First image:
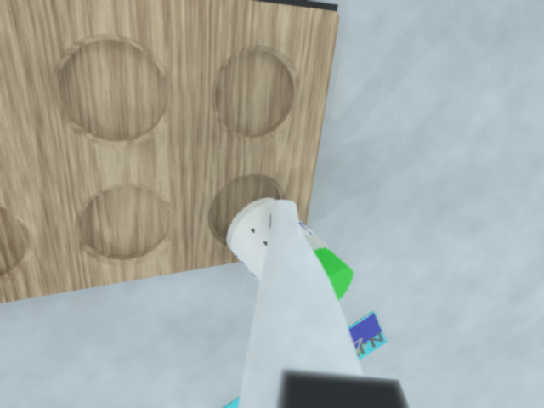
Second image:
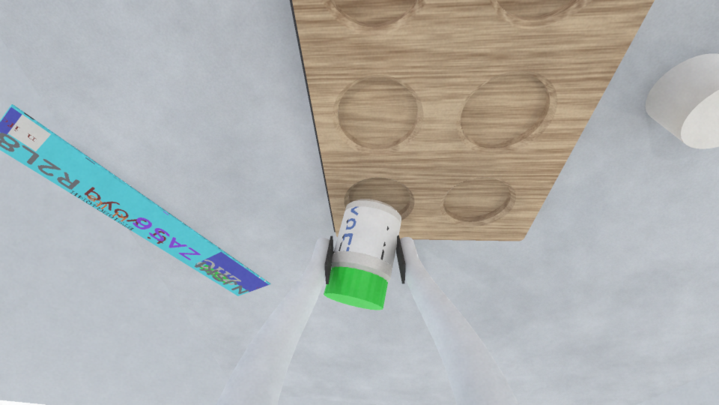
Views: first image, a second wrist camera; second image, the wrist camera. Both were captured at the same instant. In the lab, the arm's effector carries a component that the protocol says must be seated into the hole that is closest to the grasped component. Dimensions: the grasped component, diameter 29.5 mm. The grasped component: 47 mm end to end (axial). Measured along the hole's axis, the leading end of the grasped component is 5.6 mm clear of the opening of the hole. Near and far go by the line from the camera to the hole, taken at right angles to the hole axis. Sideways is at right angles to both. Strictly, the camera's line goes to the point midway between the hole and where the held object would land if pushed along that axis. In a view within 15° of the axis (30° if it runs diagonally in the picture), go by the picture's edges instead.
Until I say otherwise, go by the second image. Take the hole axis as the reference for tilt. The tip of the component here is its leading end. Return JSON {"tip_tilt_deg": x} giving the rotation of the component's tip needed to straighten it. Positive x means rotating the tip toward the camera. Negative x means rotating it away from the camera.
{"tip_tilt_deg": -17}
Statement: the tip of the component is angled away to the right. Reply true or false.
true
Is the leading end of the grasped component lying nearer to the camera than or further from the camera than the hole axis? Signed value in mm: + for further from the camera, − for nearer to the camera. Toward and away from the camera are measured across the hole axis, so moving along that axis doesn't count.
-0.1
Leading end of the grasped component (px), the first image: (252,223)
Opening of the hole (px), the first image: (248,212)
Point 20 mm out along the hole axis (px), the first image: (266,235)
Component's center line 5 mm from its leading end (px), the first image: (259,230)
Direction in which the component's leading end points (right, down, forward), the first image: [-0.61, -0.55, 0.57]
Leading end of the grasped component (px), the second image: (374,211)
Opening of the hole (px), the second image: (379,203)
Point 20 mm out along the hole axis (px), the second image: (378,233)
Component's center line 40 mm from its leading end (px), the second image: (356,286)
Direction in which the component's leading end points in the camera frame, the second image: [0.23, -0.88, 0.42]
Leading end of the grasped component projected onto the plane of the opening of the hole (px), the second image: (374,203)
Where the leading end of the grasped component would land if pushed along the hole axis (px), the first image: (247,217)
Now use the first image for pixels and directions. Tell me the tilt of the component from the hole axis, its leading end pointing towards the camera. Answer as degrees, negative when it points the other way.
18
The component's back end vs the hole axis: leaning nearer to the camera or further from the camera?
Further
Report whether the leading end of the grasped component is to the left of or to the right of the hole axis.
Left
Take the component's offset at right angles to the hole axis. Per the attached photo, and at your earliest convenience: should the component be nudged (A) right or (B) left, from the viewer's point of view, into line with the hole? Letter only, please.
A
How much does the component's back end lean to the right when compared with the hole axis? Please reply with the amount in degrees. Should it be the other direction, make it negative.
7
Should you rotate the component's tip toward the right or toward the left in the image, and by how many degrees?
Toward the right, 7°
